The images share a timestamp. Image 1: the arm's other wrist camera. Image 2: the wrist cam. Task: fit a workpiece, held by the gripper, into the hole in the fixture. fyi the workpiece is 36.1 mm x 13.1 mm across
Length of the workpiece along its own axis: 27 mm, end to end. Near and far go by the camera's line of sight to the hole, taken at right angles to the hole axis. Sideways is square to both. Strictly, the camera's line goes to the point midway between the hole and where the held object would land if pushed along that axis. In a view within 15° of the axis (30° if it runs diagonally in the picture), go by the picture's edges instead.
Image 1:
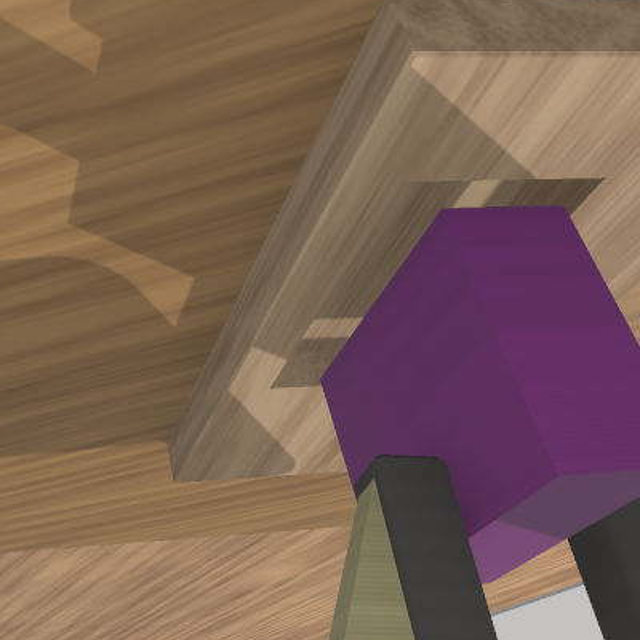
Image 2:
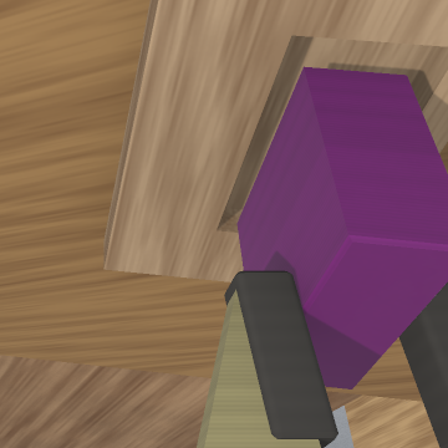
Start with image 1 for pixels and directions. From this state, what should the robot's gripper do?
It's lined up and straight, so push it straight in.

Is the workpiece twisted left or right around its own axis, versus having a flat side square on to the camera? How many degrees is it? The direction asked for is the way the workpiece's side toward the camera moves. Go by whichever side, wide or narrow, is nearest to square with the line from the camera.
Right, 33°

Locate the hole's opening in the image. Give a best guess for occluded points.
(411, 299)

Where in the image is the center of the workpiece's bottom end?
(424, 300)

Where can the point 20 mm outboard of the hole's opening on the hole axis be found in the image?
(474, 467)

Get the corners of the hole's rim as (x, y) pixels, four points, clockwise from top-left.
(402, 181), (605, 177), (417, 380), (269, 388)

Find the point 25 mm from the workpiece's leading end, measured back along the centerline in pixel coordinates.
(510, 516)

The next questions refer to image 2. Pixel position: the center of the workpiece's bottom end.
(310, 156)

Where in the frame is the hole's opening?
(320, 153)

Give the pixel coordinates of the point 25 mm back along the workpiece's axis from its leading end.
(348, 310)

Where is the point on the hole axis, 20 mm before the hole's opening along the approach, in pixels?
(352, 271)

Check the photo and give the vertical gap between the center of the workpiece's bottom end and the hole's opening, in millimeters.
0.3 mm

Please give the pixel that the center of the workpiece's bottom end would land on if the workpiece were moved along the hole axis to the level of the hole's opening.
(310, 154)

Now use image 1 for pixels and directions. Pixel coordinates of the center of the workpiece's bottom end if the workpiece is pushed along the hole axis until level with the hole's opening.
(423, 297)
